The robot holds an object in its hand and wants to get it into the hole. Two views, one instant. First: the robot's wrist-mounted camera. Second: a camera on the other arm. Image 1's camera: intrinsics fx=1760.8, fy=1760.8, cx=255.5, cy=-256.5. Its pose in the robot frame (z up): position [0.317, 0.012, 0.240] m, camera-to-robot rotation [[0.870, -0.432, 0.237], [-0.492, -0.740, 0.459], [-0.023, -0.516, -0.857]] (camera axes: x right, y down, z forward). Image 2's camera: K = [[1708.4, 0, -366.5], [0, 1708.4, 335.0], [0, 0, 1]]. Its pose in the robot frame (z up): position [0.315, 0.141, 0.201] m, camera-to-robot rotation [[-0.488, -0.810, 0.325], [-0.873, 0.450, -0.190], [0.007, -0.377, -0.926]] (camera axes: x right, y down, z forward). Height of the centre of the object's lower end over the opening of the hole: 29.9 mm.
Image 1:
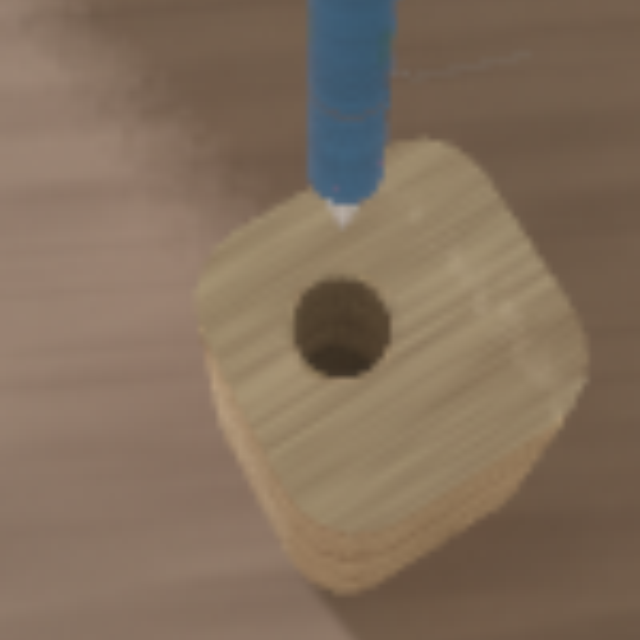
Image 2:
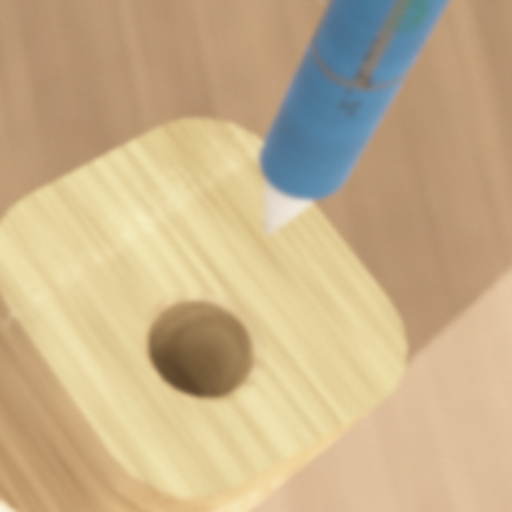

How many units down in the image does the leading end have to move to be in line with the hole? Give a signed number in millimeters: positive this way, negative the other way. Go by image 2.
-0.4
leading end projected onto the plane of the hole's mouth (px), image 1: [337, 295]
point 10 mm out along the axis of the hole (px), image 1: [343, 304]
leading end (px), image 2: [268, 230]
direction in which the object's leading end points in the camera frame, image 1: [0.02, 0.62, 0.79]
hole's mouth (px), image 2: [203, 345]
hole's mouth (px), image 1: [341, 325]
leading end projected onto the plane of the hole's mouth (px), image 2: [172, 349]
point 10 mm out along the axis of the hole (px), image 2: [233, 310]
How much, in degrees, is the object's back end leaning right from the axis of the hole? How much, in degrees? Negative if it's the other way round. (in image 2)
-7.1
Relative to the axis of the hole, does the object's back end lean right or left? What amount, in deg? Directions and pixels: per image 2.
7.1° left
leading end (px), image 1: [342, 224]
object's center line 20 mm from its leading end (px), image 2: [323, 125]
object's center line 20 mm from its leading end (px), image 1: [346, 140]
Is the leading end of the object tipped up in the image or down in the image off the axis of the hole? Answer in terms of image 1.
down
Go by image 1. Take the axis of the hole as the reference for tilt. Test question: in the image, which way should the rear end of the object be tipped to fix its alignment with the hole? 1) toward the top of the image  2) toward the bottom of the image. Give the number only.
2
